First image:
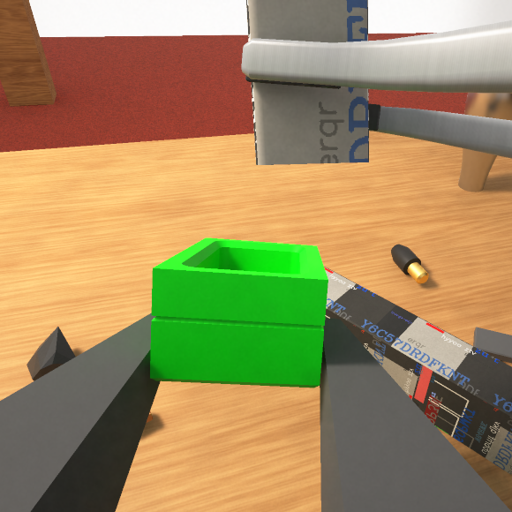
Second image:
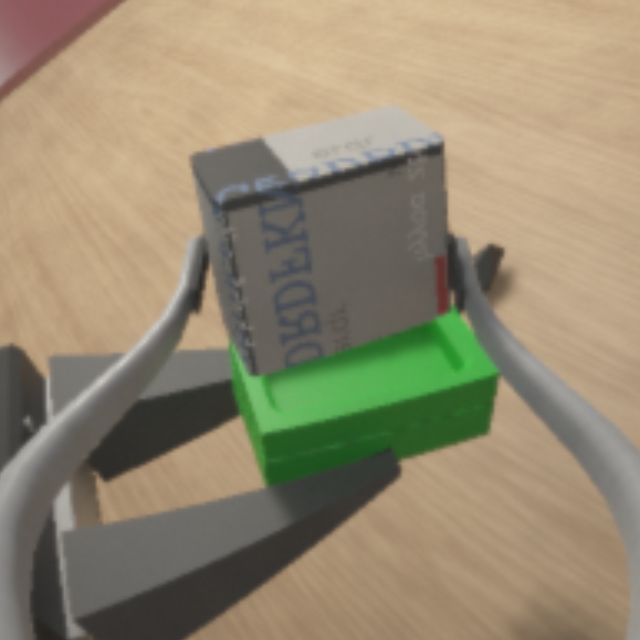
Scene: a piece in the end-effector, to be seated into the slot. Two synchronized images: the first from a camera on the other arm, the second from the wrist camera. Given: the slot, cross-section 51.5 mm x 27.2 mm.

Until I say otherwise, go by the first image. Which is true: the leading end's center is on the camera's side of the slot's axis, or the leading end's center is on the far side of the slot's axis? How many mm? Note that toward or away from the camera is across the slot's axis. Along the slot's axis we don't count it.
11.4 mm to the camera's side
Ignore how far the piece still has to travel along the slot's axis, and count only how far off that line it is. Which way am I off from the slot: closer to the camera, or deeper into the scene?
Closer to the camera.
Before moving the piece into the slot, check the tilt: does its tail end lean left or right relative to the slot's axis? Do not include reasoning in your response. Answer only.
left
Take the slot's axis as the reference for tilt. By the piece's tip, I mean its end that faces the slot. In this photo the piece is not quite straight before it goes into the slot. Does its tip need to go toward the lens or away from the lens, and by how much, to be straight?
Toward the lens, 4°
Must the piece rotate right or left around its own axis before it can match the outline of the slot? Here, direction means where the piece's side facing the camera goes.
left
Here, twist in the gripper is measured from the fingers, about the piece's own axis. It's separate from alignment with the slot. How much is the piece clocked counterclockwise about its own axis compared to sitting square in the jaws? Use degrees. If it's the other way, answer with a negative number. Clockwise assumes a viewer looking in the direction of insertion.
21
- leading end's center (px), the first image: (305, 161)
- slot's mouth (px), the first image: (254, 254)
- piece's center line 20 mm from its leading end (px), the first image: (302, 82)
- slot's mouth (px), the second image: (360, 353)
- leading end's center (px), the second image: (335, 317)
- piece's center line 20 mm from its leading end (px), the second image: (326, 245)
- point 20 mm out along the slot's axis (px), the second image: (361, 298)
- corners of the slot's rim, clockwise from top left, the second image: (254, 340), (428, 302), (469, 363), (280, 410)
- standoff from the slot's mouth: 27.4 mm
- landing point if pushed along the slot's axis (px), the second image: (335, 395)
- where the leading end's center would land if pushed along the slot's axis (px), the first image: (297, 263)
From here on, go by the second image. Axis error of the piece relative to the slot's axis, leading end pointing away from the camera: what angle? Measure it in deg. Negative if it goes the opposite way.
-5
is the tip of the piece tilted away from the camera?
no
